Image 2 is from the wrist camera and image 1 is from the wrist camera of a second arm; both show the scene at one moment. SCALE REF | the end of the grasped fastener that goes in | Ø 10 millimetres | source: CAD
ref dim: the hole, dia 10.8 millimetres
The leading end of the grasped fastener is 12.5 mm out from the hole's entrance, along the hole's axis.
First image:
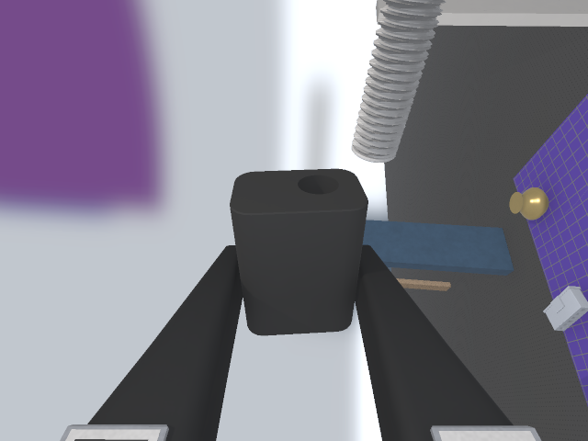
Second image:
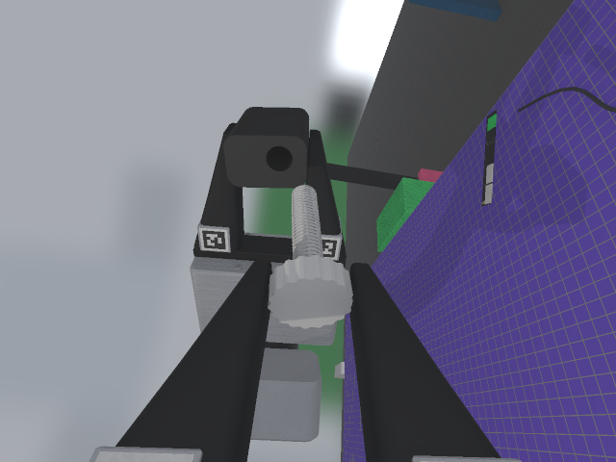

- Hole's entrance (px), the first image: (318, 184)
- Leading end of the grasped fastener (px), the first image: (373, 151)
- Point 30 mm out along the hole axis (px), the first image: (322, 56)
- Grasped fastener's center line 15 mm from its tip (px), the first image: (392, 80)
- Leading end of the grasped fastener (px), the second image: (303, 194)
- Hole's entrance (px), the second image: (279, 159)
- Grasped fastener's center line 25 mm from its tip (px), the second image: (306, 239)
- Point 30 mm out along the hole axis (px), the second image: (270, 193)
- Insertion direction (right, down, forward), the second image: [0.02, -0.56, 0.83]
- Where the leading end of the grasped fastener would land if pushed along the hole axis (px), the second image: (304, 180)
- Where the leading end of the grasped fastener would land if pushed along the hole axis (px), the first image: (366, 200)
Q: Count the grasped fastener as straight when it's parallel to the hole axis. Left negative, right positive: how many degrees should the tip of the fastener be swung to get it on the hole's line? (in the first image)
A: 6°
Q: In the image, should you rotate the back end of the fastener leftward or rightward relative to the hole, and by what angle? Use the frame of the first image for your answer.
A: Leftward, 6°
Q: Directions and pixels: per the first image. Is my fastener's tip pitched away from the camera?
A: Yes.
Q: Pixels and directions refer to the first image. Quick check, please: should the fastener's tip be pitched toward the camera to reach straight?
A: Yes
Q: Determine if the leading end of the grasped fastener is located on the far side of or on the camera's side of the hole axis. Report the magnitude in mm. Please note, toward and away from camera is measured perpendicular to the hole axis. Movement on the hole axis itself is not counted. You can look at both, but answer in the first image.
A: 7.0 mm to the camera's side
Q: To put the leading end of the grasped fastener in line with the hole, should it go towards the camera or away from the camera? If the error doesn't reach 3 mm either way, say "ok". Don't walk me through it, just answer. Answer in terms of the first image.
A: Away
